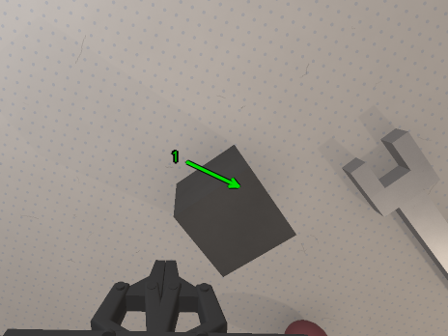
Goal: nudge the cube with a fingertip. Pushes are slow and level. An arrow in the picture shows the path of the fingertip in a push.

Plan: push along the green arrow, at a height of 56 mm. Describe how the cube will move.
It slides, and turns clockwise by about 25° (seen from above).
